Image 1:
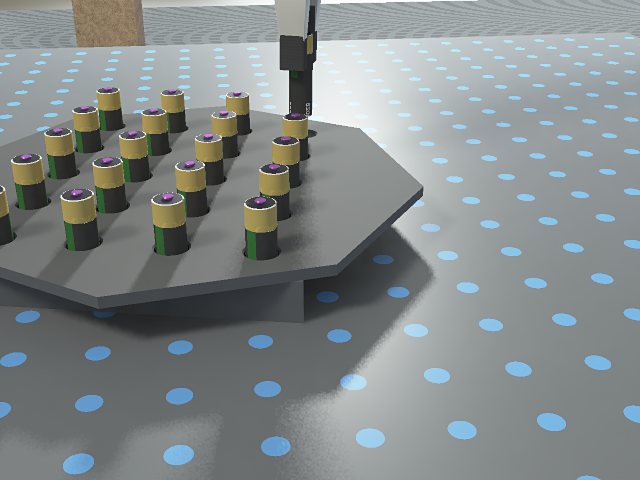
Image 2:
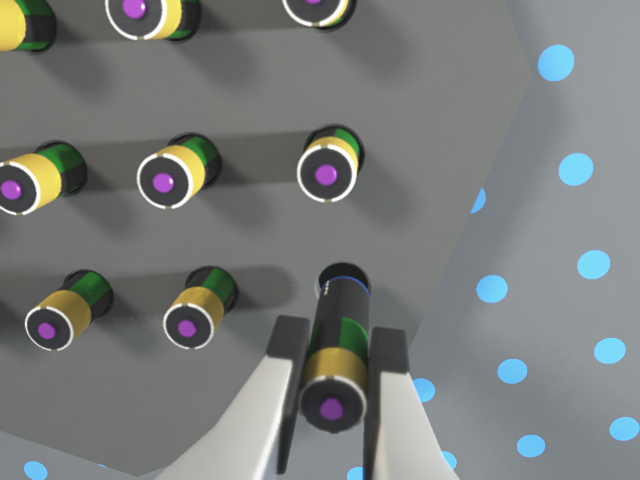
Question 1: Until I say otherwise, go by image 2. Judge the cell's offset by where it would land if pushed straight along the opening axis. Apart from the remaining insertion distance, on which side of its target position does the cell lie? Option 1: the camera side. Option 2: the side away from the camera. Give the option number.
1

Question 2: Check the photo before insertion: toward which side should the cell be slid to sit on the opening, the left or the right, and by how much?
The left, 1.0 mm

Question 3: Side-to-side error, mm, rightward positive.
1.0 mm
